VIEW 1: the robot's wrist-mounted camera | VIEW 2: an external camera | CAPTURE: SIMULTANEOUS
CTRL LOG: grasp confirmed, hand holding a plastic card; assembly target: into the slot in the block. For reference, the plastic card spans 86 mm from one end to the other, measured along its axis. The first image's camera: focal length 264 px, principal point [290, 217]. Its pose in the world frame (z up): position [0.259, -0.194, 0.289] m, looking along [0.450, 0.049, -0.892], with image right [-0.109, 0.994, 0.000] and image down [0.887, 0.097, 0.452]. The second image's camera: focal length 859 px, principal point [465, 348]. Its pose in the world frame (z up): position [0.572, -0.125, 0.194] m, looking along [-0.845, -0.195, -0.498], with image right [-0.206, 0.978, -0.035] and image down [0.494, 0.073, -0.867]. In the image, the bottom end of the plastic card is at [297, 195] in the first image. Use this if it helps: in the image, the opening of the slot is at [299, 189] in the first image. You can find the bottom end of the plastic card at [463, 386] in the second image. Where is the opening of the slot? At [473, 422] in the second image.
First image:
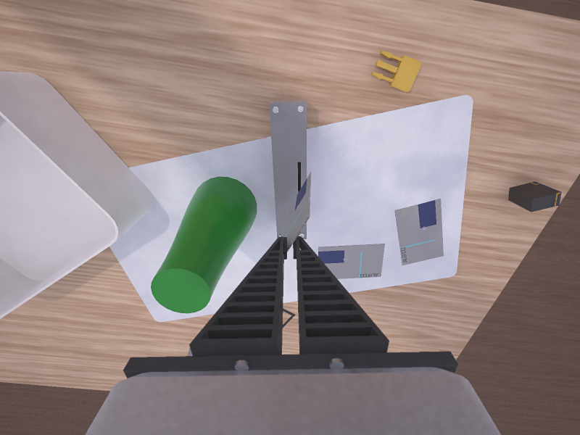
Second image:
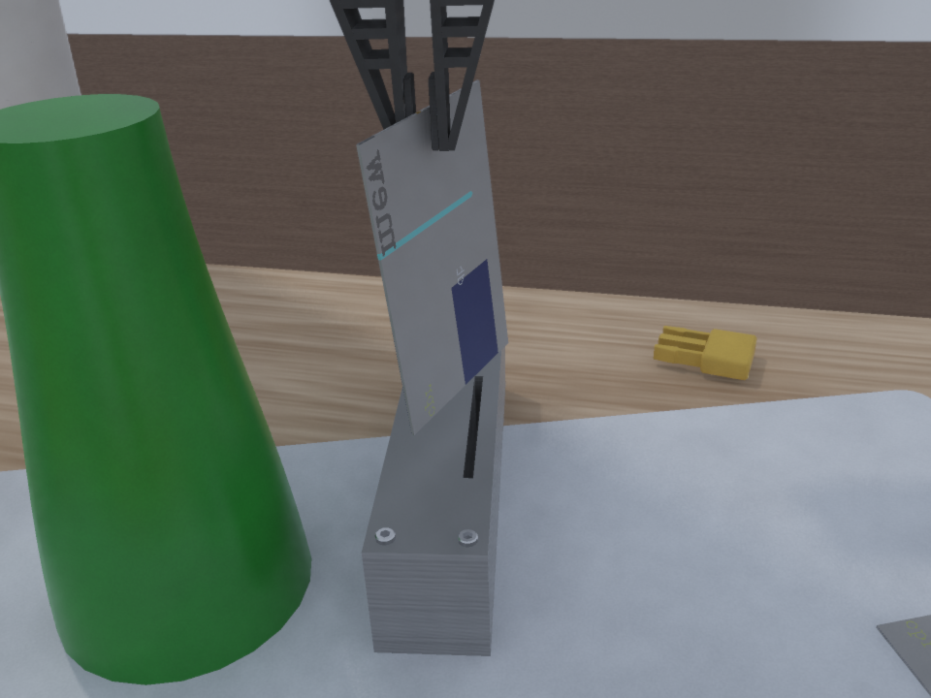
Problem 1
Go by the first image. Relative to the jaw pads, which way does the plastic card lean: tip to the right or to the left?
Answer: Right
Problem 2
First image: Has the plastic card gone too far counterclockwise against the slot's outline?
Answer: No
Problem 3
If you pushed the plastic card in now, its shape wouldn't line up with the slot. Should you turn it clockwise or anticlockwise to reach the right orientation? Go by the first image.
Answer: Turn it anticlockwise.
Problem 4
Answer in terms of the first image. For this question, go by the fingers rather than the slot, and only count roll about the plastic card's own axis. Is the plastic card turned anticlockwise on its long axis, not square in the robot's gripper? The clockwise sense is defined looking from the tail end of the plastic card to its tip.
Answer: No
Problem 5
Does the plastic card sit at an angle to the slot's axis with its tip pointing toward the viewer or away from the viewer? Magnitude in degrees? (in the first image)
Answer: 1.6 degrees toward
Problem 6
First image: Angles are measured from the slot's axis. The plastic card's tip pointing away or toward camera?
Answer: toward
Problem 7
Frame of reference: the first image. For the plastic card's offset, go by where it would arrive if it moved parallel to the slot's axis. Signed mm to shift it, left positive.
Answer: -3 mm
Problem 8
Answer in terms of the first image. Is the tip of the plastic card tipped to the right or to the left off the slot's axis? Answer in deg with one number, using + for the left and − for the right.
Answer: -4.9
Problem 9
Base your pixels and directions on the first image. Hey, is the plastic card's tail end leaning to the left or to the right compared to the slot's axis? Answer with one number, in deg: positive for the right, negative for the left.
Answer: -4.9
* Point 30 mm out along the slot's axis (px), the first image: [300, 201]
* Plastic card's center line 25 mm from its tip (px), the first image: [295, 207]
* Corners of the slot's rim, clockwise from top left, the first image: [297, 162], [300, 161], [301, 214], [298, 214]
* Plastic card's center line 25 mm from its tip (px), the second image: [453, 315]
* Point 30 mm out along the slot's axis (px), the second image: [471, 340]
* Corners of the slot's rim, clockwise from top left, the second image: [474, 376], [483, 376], [473, 478], [462, 478]
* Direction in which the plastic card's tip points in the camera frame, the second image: [0.12, 0.85, 0.52]
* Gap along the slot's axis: 14 mm
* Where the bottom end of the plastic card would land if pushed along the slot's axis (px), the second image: [465, 424]
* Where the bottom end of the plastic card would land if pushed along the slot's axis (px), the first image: [296, 190]
